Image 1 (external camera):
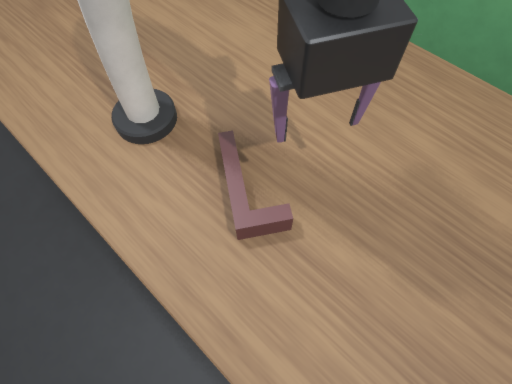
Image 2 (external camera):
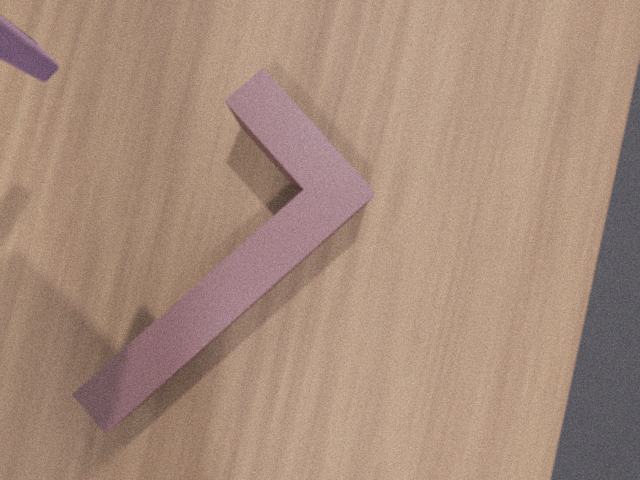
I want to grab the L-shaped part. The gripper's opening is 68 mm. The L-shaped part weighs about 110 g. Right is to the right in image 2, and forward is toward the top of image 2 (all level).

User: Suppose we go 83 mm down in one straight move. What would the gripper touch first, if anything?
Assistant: Nothing
